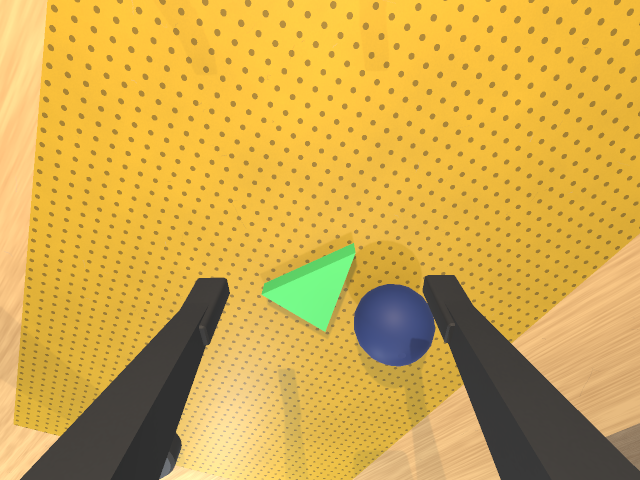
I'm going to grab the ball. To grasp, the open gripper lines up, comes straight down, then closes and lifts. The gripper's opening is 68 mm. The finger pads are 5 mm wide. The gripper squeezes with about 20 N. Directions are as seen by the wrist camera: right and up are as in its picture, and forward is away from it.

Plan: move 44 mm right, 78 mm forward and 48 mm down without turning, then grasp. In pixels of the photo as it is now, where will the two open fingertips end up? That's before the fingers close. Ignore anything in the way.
(340, 347) and (454, 346)

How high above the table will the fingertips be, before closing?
45 mm

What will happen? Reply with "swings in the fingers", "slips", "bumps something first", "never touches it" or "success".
slips
